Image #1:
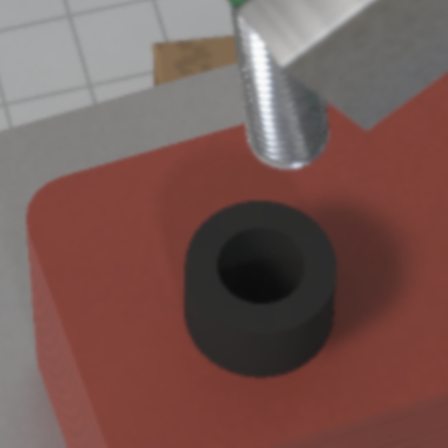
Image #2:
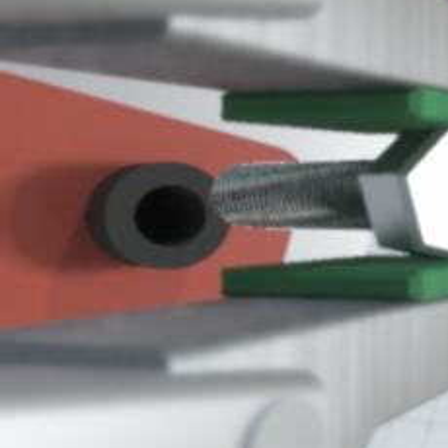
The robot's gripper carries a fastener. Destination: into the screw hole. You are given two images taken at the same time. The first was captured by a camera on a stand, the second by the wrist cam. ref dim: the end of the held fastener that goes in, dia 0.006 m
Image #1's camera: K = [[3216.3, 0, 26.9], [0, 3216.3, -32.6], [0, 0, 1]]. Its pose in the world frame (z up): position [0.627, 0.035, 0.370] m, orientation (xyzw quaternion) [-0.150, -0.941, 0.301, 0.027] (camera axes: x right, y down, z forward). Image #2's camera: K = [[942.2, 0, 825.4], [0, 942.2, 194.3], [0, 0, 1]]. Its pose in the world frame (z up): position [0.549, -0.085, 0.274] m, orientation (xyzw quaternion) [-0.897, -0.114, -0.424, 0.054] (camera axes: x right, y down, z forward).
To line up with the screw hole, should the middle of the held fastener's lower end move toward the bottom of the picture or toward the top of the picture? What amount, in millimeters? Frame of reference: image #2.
2.2 mm down
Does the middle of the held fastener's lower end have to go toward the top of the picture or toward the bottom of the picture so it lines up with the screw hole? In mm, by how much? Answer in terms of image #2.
2.2 mm down
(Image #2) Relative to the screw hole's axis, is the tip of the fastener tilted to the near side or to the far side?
near side
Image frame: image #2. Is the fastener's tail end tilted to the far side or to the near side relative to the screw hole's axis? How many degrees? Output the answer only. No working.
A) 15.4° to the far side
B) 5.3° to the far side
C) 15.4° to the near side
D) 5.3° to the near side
B
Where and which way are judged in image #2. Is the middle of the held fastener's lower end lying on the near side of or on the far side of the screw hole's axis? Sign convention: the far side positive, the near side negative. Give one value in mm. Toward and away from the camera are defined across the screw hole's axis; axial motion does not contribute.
-0.4
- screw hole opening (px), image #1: x=260, y=265
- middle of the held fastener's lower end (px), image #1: x=288, y=134
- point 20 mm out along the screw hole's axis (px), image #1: x=266, y=126
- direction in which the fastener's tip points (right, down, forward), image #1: [0.12, 0.53, 0.84]
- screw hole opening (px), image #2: x=171, y=215
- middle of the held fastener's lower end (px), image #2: x=243, y=195
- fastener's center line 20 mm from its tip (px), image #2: x=363, y=194
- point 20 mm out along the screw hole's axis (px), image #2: x=241, y=218
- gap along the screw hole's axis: 21.5 mm
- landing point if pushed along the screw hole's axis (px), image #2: x=167, y=195
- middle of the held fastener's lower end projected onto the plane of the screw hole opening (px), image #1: x=280, y=284
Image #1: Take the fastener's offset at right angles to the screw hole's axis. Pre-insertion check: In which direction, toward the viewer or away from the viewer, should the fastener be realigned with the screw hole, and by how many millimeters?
Away from the viewer, 1.5 mm
